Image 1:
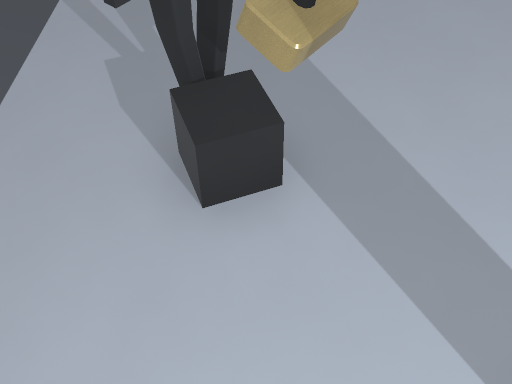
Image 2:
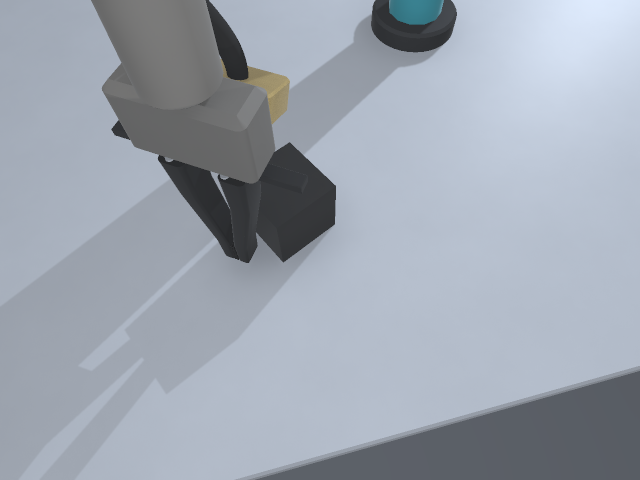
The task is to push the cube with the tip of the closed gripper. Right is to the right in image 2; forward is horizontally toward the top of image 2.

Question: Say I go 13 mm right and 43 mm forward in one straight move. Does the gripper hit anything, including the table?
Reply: Yes
